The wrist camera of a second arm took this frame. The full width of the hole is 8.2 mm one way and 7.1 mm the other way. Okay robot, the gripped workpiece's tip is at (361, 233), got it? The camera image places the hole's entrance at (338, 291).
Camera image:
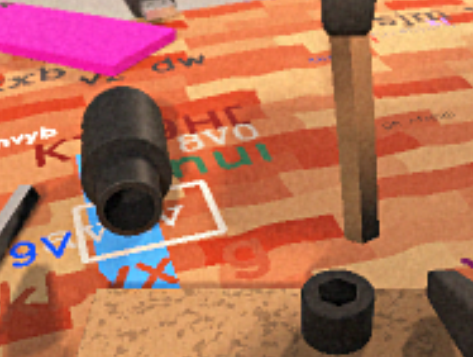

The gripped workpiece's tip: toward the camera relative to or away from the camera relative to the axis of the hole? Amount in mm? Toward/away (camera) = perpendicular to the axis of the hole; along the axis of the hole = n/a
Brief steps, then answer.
Lower end at (361, 233), hole at (338, 291)
Gap along the axis ≈ 9.7 mm
Pushed straight in, it lands at (359, 274)
Its miss has a component of 18.9 px away from the camera
Scale that way ≈ 3.46 px/mm
Offset = 18.9 / 3.46 = 5.5 mm
So: Away, 5.5 mm

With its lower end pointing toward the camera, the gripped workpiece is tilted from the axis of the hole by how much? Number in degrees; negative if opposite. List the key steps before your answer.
Lower end at (361, 233)
30 mm back along its center line: (352, 87)
If it were straight, that would be at (368, 85)
The difference has a component of 2.2 px toward the camera
At about 2.7 px/mm, that's 2.2 / 2.7 = 0.8 mm
Its rear end leans asin(0.8 / 30) = 2° that way, so its lower end points away from the camera
So: -2

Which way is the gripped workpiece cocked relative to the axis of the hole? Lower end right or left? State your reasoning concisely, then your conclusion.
Lower end at (361, 233)
30 mm back along its center line: (352, 87)
If it were straight, that would be at (368, 85)
The difference has a component of 15.3 px left
At about 6.21 px/mm, that's 15.3 / 6.21 = 2.5 mm
Its rear end leans asin(2.5 / 30) = 5° that way, so its lower end points right
So: Right

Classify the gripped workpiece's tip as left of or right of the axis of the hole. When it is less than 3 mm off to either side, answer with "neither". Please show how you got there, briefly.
Lower end at (361, 233), hole at (338, 291)
Gap along the axis ≈ 9.7 mm
Pushed straight in, it lands at (359, 274)
Its miss has a component of 20.1 px right
Scale that way ≈ 5.3 px/mm
Offset = 20.1 / 5.3 = 3.8 mm
So: Right
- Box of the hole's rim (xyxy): [319, 278, 357, 305]
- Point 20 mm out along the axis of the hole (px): (341, 203)
